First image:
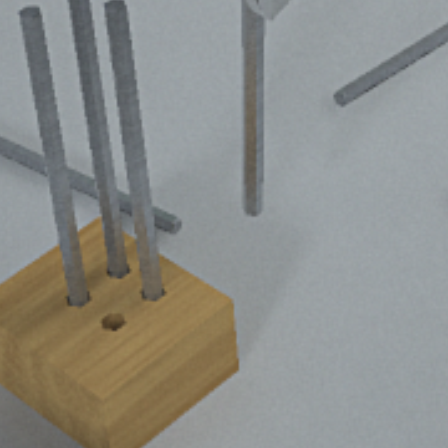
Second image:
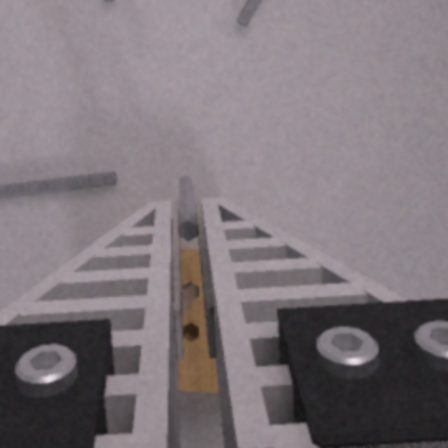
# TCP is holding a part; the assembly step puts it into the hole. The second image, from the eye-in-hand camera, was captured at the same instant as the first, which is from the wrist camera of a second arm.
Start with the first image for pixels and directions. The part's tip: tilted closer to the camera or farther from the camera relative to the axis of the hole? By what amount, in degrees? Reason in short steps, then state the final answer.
If it were straight, the part would be seen about 50° from end-on
It's seen about 41° from end-on
Its tail end leans 50 - 41 = 9° closer to the camera, so its tip points farther from the camera
So: 9 degrees farther

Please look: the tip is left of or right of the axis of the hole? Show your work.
Tip at [252, 210], hole at [113, 321]
Gap along the axis ≈ 0.8 mm
Pushed straight in, it lands at [253, 213]
Its miss has a component of 151.2 px right
Scale that way ≈ 6.11 px/mm
Offset = 151.2 / 6.11 = 24.7 mm
So: right

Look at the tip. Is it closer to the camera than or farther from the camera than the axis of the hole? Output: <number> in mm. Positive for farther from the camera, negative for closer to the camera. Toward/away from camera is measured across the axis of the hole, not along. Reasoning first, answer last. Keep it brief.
The first image: tip at [252, 210], hole at [113, 321]
The second image: tip at [185, 182], hole at [191, 332]
Let g be the gap along the axis, d the offset away from the first image's camera, and s the offset to the right in the first image
s ≈ 24.8 mm
In the first image it looks 14.8 mm out along the axis: 0.72 g + 0.69 d - 0.05 s = 14.8
In the second image it looks -17.0 mm across the axis (right is positive): -0.98 d + 0.19 s = -17.0
Solving: g = 1.0 mm, d = 22.2 mm
So: 22.2

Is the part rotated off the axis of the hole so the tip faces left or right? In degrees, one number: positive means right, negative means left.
-2
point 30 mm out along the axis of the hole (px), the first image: [90, 175]
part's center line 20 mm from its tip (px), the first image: [253, 128]
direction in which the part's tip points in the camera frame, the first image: [0.02, 0.68, 0.73]
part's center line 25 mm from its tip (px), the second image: [186, 197]
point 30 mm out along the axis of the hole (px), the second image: [170, 372]
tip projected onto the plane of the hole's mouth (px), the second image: [185, 182]
